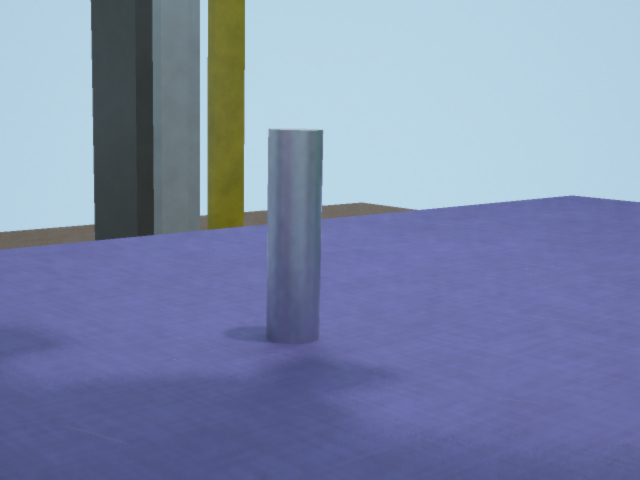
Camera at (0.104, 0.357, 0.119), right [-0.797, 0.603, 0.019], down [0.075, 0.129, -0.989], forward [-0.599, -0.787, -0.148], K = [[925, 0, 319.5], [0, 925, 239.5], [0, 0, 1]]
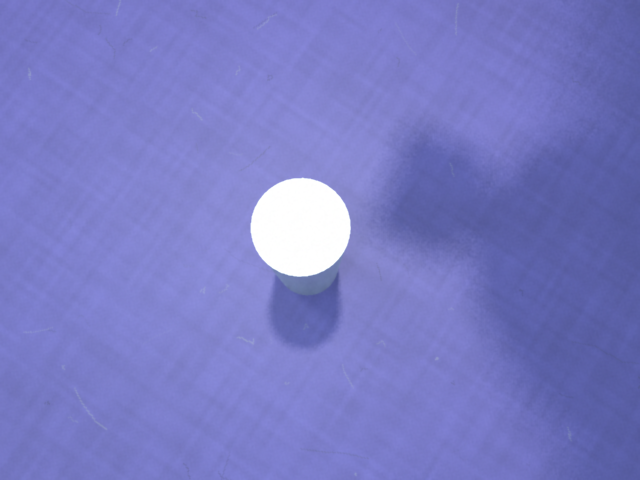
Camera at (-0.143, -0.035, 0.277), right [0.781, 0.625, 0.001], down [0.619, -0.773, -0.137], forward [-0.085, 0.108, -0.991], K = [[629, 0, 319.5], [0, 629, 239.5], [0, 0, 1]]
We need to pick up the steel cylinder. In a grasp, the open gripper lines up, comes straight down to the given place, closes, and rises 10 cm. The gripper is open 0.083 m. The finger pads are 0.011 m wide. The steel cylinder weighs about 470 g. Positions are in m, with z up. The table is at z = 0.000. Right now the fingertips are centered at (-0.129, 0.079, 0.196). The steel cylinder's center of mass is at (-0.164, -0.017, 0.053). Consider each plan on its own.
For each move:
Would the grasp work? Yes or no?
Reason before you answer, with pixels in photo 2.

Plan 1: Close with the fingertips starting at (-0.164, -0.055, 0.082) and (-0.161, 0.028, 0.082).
Open fingertips: (224, 334) and (398, 135)
Their height above the table: 0.082 m
Way in: clear.
The fingers overlap it by 0.023 m from their tips.
Width at the pads: 0.027 m
Once gripped, the pads press on it head-on.
Weight: about 470 g
Center of mass: (304, 250), 0.001 m horizontally from the middle of where it's gripped
The pads can hold that.
Answer: Yes

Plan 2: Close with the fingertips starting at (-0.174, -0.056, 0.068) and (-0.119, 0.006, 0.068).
Open fingertips: (205, 318) and (451, 273)
Their height above the table: 0.068 m
Way in: clear.
The fingers overlap it by 0.038 m from their tips.
They only catch its edge, so the first finger pushes it aside.
Answer: No

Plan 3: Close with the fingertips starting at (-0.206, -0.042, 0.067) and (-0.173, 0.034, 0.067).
Open fingertips: (161, 225) and (375, 114)
Their height above the table: 0.067 m
Way in: clear.
Between the pads: nothing. They close 0.009 m to the side of it.
Answer: No

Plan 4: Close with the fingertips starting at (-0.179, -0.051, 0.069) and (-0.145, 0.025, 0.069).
Open fingertips: (204, 297) and (424, 183)
Their height above the table: 0.069 m
Way in: clear.
The fingers overlap it by 0.037 m from their tips.
Width at the pads: 0.028 m
Once gripped, the pads press on it head-on.
Weight: about 470 g
Center of mass: (304, 250), 0.000 m horizontally from the middle of where it's gripped
The pads can hold that.
Answer: Yes

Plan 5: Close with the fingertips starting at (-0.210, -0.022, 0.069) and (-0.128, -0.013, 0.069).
Open fingertips: (188, 171) and (398, 302)
Their height above the table: 0.069 m
Way in: clear.
The fingers overlap it by 0.037 m from their tips.
Width at the pads: 0.028 m
Once gripped, the pads press on it head-on.
Weight: about 470 g
Center of mass: (304, 250), 0.000 m horizontally from the middle of where it's gripped
The pads can hold that.
Answer: Yes

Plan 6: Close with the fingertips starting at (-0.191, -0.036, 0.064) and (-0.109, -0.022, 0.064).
Open fingertips: (207, 240) and (423, 359)
Their height above the table: 0.064 m
Way in: clear.
The fingers overlap it by 0.041 m from their tips.
They only catch its edge, so the first finger pushes it aside.
Answer: No
